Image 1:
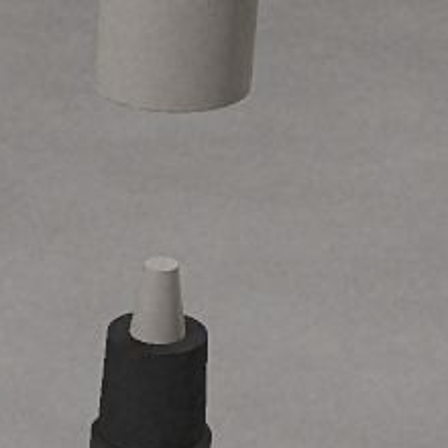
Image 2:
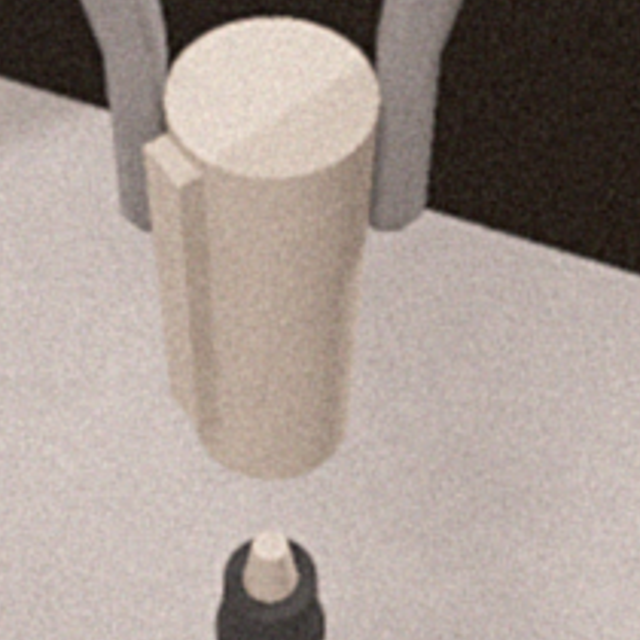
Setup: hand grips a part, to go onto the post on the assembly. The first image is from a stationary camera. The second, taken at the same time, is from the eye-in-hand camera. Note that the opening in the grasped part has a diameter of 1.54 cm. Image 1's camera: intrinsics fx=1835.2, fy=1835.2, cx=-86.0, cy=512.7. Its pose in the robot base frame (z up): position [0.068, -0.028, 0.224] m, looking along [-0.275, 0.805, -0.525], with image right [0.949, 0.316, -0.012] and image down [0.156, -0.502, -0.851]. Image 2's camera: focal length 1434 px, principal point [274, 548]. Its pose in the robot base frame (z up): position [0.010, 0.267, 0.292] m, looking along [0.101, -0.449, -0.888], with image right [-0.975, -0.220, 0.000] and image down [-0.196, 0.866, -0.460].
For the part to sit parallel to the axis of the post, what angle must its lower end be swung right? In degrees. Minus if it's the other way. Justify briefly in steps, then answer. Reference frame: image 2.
Lower end at [271, 413]
30 mm back along its center line: [271, 244]
If it were straight, that would be at [270, 244]
The difference has a component of 0.8 px right
At about 10.37 px/mm, that's 0.8 / 10.37 = 0.1 mm
Its back end leans asin(0.1 / 30) = 0° that way
Answer: 0
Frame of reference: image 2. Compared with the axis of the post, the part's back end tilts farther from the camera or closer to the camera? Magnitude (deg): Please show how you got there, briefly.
If it were straight, the part would be seen about 33° from end-on
It's seen about 33° from end-on
Its back end leans 33 - 33 = 0°
Answer: 0 deg
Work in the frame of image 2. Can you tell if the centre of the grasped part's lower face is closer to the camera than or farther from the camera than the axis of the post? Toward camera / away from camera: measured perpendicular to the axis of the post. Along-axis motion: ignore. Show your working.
Image 2: lower end at [271, 413], post at [270, 544]
Image 1: lower end at [172, 87], post at [161, 263]
Let g be the gap along the axis, d the offset away from image 2's camera, and s the offset to the right in image 2
s ≈ 0.2 mm
In image 2 it looks 15.1 mm out along the axis: 0.46 g + 0.89 d = 15.1
In image 1 it looks 20.5 mm out along the axis: 0.91 g - 0.4 d - 0.02 s = 20.5
Solving: g = 24.4 mm, d = 4.3 mm
Answer: Farther
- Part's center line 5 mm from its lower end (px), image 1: [175, 45]
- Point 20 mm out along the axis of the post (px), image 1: [171, 111]
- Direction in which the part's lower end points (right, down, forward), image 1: [0.01, 0.85, 0.52]
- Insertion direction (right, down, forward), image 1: [0.01, 0.85, 0.53]
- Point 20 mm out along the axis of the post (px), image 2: [269, 465]
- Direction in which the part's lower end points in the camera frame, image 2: [0.00, 0.46, 0.89]
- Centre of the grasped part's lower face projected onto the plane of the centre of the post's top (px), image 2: [271, 515]
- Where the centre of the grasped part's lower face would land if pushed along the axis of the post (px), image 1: [160, 278]
